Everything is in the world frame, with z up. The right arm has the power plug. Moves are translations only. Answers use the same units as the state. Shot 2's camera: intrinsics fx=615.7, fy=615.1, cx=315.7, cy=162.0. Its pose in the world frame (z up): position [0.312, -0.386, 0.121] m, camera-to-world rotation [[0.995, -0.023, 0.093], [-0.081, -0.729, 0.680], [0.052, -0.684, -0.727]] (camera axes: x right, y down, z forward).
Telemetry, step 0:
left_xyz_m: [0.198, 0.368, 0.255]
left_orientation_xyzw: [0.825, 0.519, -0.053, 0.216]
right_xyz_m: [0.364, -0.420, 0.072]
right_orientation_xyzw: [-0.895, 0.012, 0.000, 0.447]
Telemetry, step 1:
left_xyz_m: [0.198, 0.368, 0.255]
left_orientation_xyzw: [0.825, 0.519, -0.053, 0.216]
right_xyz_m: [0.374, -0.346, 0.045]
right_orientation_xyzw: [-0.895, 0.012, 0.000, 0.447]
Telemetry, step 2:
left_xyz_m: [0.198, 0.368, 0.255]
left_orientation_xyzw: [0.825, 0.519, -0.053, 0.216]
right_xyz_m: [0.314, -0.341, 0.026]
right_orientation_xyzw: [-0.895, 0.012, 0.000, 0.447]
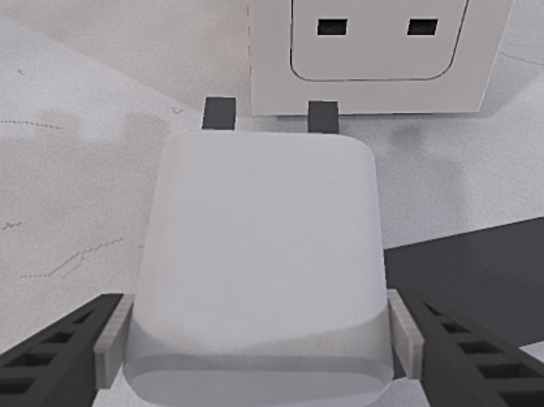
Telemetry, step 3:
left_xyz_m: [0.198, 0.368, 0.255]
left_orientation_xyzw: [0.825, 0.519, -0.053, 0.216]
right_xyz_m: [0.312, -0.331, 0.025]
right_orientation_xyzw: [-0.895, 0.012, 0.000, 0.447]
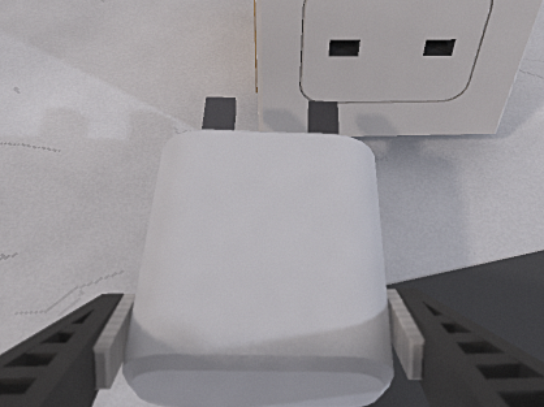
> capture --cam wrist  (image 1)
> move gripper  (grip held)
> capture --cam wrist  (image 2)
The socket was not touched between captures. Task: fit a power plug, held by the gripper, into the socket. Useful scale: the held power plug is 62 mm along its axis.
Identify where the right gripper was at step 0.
[0.364, -0.420, 0.072]

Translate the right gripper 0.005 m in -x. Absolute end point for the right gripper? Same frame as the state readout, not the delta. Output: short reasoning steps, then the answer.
Now at [0.312, -0.331, 0.025]
Move by [-0.005, 0.000, 0.000]
x: 0.312 - 0.005 = 0.307
y: -0.331 + 0.000 = -0.331
z: 0.025 + 0.000 = 0.025
Answer: [0.307, -0.331, 0.025]
